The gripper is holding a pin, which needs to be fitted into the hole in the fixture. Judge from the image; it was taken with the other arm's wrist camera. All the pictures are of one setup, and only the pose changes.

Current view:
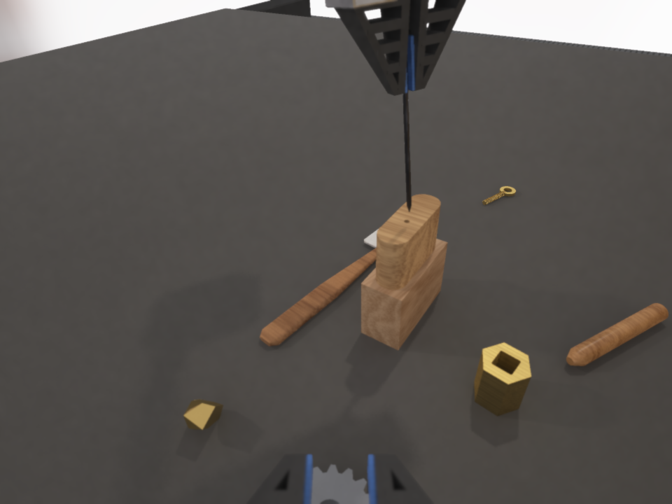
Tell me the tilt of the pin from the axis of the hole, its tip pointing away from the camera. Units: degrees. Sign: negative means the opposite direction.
-4.6
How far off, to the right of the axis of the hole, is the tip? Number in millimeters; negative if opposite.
1
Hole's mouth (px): [406, 221]
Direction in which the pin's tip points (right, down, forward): [0.11, 0.84, 0.54]

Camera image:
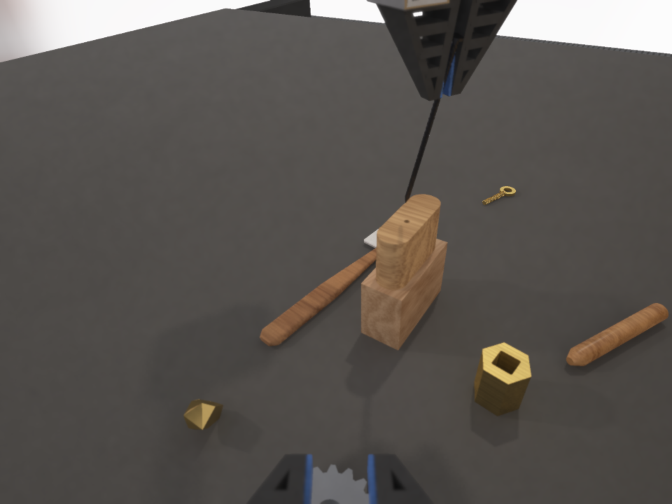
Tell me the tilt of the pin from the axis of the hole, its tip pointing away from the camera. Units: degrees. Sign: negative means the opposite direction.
8.4
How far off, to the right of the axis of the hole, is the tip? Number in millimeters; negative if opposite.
-1
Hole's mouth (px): [406, 221]
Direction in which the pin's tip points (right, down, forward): [-0.12, 0.67, 0.74]

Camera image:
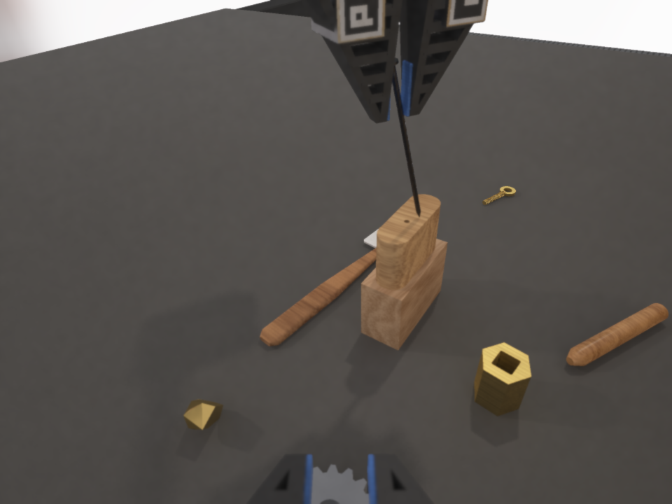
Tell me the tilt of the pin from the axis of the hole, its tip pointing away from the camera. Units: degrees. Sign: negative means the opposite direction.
7.8
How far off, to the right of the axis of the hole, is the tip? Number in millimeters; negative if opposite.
6
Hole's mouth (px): [406, 221]
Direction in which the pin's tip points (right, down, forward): [0.25, 0.70, 0.67]
